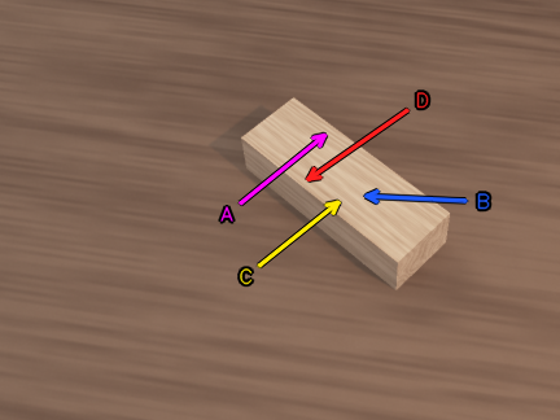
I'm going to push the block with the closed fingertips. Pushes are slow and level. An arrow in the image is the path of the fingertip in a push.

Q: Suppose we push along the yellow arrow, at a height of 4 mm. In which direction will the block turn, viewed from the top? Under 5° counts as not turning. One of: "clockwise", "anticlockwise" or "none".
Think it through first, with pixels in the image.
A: The push goes from (259, 265) to (338, 202).
In the image, it goes mostly right.
The center of mass is at (342, 189). Projected to the push's height, it's at (342, 198).
The push's line passes through the center of mass.
Pushing right, through the center of mass, slides it with almost no turn.
Answer: none
